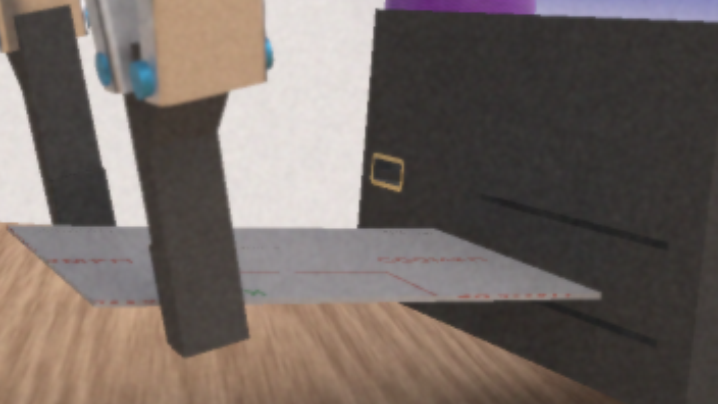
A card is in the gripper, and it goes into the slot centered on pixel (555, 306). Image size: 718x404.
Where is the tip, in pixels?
(510, 260)
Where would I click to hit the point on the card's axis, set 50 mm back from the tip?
(257, 261)
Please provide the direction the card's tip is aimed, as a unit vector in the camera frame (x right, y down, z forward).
[0.91, 0.02, 0.41]
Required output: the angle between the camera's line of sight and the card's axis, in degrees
56°
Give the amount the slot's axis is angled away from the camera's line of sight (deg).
54°
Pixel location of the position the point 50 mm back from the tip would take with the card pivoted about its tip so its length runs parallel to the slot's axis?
(257, 261)
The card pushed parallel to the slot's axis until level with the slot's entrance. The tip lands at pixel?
(524, 260)
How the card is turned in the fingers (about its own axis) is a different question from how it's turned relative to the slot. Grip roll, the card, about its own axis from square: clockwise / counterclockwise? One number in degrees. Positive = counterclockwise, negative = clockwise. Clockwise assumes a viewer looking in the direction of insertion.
0
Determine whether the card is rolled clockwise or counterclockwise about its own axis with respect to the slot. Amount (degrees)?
clockwise, 2°
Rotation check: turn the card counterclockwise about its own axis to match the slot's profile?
yes
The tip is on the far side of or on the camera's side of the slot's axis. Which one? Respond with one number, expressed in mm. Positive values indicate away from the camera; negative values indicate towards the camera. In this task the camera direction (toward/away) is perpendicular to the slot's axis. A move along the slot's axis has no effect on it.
9.0
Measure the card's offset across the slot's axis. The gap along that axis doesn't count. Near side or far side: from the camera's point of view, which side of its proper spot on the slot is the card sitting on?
Far side
